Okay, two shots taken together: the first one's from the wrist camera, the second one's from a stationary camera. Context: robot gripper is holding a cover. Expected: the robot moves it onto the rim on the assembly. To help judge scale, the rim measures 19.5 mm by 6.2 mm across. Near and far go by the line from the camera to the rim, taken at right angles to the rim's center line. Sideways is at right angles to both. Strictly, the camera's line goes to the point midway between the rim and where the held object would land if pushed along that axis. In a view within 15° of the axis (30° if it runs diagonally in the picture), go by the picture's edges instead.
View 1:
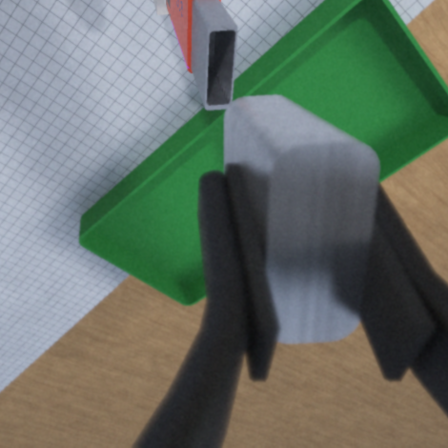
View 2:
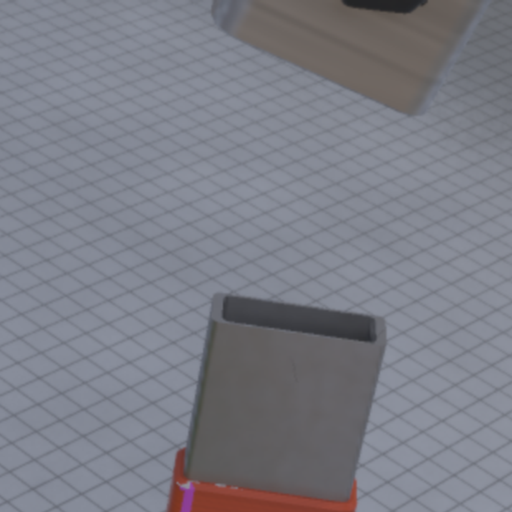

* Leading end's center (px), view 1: (257, 169)
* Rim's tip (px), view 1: (220, 69)
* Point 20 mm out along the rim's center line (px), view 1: (242, 115)
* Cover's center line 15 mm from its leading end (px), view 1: (286, 209)
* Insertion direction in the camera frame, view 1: [-0.05, -0.58, 0.81]
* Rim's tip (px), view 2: (299, 318)
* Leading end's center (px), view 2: (318, 55)
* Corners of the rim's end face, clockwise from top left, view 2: (213, 291), (385, 316), (387, 346), (211, 321)
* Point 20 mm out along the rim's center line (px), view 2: (332, 159)
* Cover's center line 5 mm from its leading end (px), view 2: (340, 14)
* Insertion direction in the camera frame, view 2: [-0.13, 0.81, 0.57]
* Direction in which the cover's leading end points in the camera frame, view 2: [-0.41, 0.76, 0.51]
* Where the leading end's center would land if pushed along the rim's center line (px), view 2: (266, 314)
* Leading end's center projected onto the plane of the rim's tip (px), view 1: (219, 85)
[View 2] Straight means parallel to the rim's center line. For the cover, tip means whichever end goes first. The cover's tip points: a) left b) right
a
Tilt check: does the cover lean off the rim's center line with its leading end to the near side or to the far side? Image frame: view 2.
Near side
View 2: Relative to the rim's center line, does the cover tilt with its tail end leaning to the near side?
No
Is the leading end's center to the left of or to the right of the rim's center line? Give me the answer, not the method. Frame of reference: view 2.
Left
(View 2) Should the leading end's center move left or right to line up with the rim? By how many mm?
4 mm right
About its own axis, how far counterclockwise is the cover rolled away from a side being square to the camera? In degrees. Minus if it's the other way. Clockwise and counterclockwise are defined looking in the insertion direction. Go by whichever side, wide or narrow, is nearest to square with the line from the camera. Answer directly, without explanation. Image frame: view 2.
12
